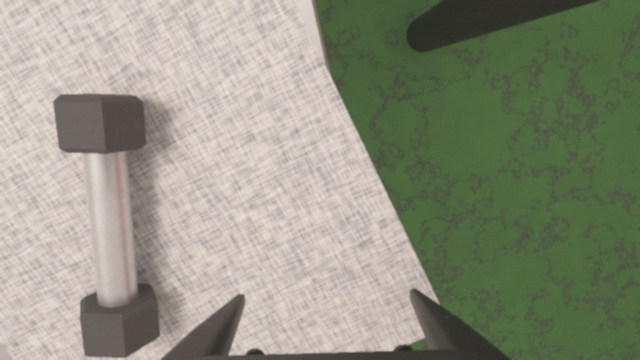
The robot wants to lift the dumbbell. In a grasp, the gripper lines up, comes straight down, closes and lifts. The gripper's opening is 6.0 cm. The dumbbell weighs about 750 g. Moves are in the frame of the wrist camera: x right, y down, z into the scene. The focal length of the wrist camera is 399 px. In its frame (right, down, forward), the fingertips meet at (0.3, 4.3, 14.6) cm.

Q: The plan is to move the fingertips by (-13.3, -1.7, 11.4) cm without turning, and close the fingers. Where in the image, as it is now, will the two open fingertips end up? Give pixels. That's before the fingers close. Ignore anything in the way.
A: (72, 221) and (164, 218)

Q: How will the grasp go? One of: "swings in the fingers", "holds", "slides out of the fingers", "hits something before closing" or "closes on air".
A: holds
